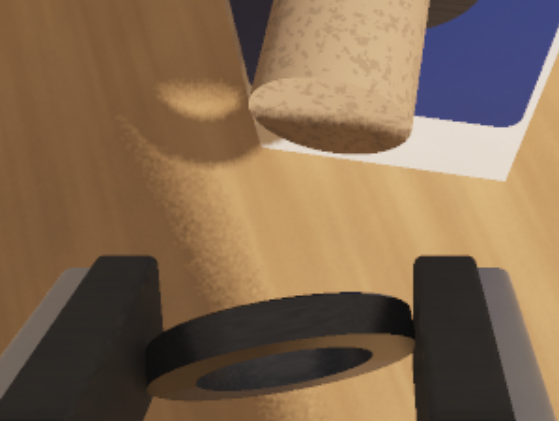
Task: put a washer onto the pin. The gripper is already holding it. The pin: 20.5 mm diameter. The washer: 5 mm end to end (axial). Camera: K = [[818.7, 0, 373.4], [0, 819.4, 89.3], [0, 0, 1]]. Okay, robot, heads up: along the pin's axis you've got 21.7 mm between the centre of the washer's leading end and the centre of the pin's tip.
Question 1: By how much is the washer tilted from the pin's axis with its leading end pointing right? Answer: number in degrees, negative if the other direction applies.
-18
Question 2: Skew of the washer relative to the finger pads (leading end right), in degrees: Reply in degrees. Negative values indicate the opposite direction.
-10
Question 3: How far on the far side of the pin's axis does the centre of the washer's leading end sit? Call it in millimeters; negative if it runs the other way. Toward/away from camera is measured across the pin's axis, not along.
+24
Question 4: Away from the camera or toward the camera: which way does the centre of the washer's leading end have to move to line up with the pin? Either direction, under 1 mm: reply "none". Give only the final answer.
toward
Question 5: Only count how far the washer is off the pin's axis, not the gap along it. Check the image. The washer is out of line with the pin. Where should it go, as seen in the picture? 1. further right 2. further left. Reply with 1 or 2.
1
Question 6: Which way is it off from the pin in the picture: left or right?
Left
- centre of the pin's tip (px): (329, 119)
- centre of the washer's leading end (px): (281, 331)
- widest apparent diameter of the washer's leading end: 268 px
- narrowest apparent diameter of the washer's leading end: 60 px
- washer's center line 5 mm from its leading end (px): (285, 369)
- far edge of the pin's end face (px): (323, 151)
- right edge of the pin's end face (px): (410, 134)
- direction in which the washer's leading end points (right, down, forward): [-0.17, -0.87, 0.46]
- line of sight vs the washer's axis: 78°
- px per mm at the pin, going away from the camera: 3.5
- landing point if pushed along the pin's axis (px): (310, 185)
